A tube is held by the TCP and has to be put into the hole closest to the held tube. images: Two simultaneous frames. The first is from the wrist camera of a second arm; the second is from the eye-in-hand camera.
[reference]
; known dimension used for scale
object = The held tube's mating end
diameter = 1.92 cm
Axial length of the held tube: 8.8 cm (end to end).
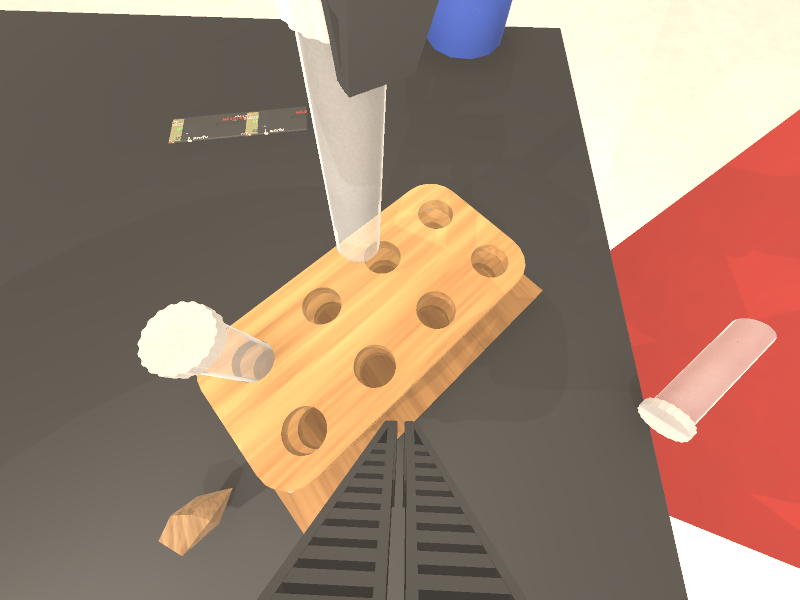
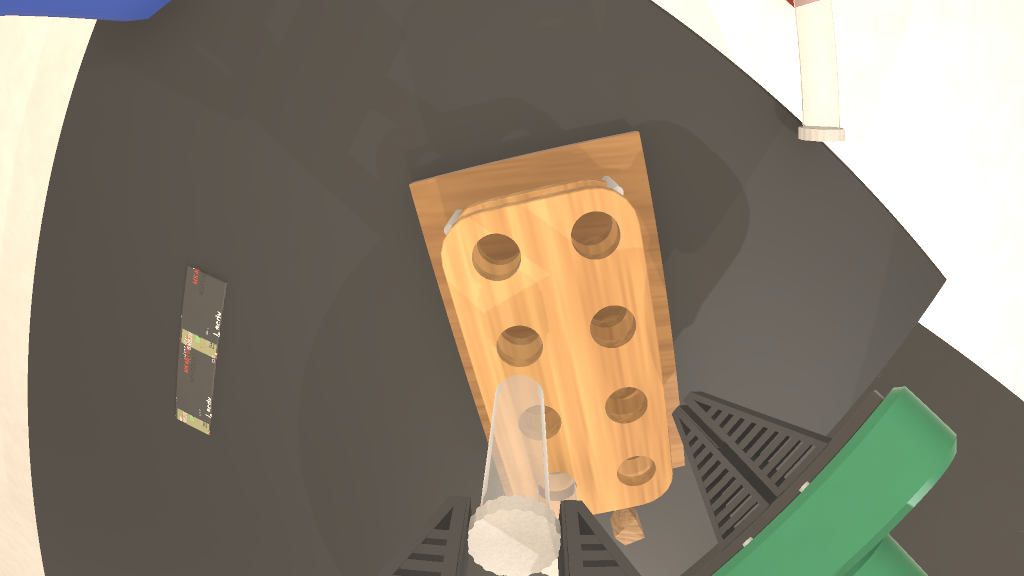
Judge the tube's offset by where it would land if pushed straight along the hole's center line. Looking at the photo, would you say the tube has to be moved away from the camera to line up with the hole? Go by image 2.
No

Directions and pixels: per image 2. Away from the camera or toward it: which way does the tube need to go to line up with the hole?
toward

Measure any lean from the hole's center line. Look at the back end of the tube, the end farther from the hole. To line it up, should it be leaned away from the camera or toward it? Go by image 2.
Away
